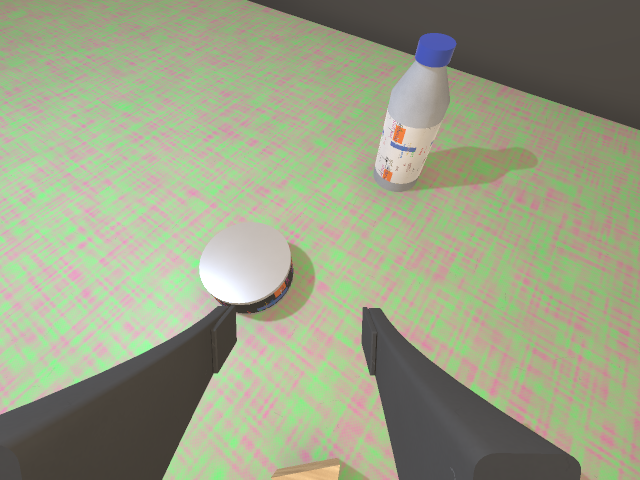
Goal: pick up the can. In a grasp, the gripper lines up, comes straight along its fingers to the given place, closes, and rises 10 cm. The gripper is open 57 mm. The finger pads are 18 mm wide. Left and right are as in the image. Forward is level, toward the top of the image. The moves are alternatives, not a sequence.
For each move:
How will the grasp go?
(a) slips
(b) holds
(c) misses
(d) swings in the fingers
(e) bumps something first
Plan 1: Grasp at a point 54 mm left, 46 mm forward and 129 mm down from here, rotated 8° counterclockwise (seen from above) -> a
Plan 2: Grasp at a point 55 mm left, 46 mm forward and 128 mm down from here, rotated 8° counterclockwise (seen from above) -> a
